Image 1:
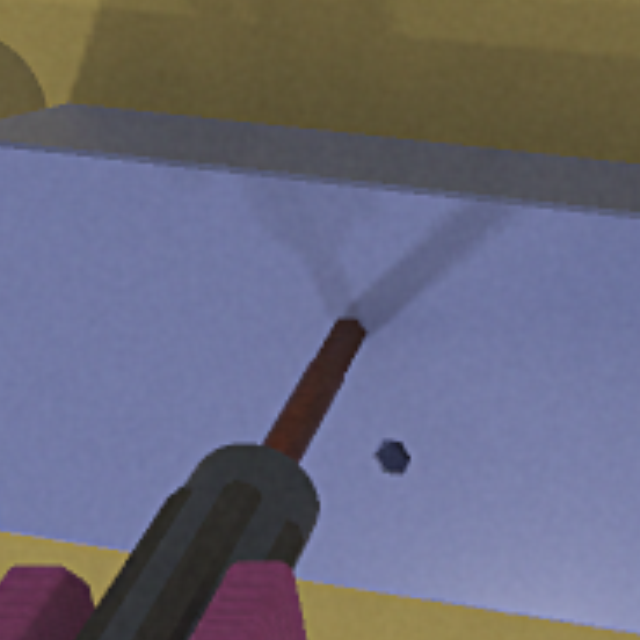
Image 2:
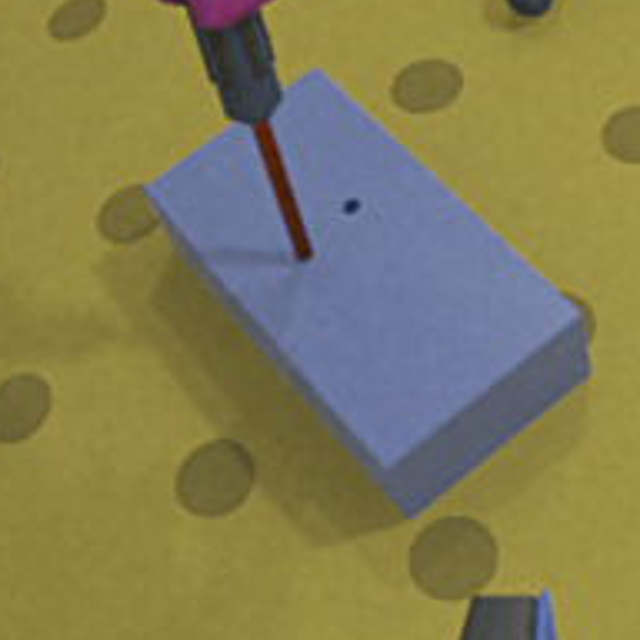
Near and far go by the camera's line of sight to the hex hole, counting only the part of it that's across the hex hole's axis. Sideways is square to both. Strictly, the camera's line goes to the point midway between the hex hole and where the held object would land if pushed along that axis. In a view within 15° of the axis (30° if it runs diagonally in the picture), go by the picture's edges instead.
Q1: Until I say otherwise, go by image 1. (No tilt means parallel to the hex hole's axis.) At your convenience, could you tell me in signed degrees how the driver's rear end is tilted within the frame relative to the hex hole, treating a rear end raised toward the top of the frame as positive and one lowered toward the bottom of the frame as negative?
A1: -15°
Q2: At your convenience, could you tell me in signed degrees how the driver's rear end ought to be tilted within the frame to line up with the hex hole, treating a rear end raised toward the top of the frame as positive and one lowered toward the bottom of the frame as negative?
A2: +15°
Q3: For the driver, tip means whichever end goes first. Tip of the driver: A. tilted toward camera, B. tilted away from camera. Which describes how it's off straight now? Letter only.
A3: B
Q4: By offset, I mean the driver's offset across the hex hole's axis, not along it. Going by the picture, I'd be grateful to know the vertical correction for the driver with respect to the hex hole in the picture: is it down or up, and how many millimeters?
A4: Down, 13 mm
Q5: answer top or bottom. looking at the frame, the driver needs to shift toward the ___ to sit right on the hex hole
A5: bottom
